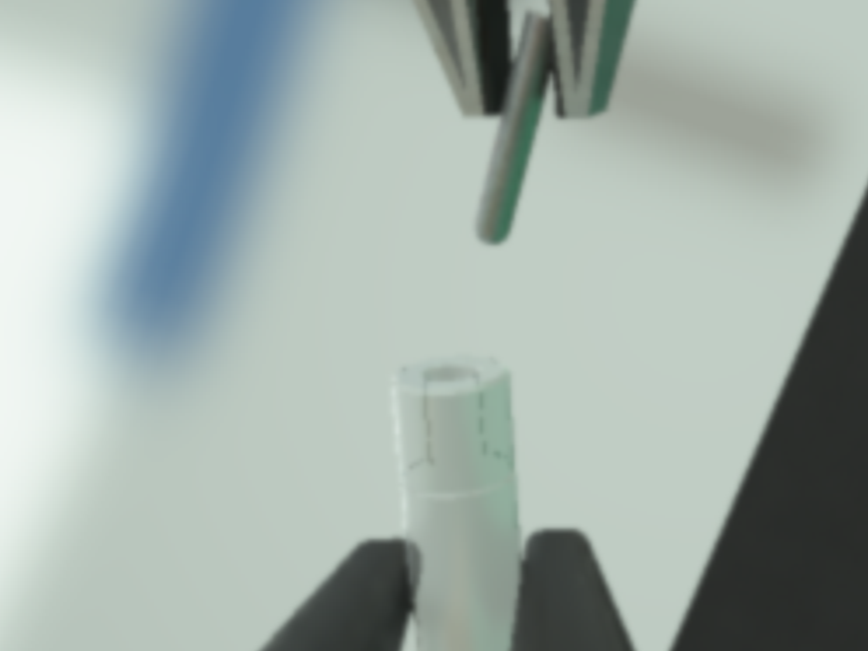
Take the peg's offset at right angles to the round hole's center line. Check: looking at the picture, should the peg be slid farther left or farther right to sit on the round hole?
Farther left
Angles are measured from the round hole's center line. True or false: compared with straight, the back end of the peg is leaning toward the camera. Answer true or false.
true
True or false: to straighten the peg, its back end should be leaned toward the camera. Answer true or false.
false
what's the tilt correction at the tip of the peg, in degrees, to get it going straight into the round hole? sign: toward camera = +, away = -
+9°
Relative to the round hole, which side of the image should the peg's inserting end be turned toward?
Right
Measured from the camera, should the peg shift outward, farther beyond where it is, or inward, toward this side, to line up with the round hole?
Inward
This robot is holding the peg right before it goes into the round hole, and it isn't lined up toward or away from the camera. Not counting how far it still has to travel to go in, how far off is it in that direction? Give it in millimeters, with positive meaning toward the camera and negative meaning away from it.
-39.1 mm
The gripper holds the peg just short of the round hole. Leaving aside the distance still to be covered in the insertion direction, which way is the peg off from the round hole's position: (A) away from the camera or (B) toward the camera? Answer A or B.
A
